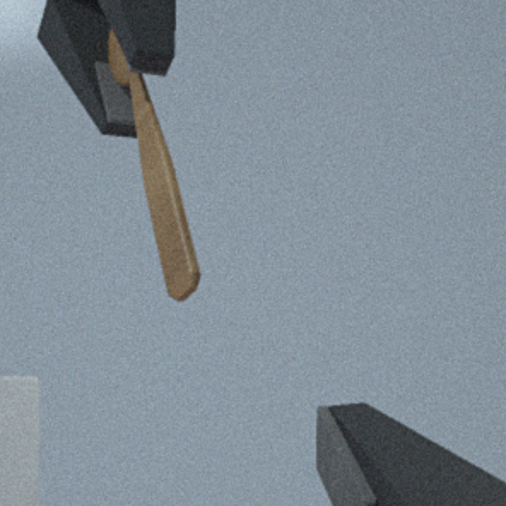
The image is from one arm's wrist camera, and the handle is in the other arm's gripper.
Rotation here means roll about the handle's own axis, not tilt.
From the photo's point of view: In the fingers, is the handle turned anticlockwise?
No
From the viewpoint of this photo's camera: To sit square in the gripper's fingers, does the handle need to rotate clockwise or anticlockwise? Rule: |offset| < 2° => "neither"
Anticlockwise
